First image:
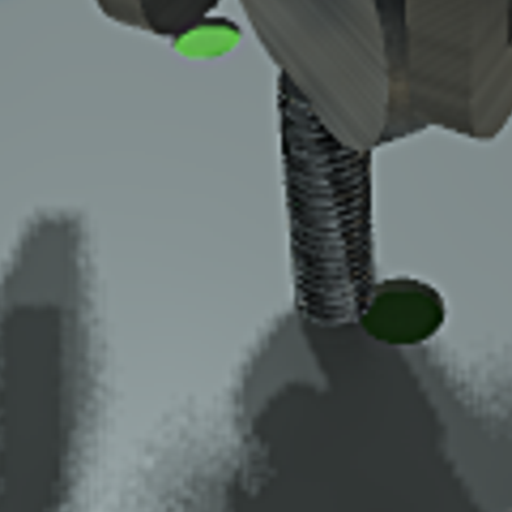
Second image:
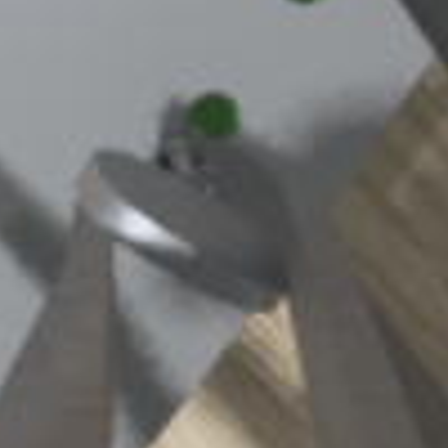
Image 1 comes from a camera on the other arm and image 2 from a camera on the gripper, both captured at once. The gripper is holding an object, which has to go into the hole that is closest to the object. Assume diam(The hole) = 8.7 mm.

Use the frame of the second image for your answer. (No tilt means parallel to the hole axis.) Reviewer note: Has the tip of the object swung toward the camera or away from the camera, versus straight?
The tip has swung 2.1° away from the camera.
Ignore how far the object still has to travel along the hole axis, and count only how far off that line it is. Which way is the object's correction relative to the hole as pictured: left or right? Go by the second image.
Right
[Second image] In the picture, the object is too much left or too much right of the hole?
Too much left
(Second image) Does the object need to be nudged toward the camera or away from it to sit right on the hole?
Toward it
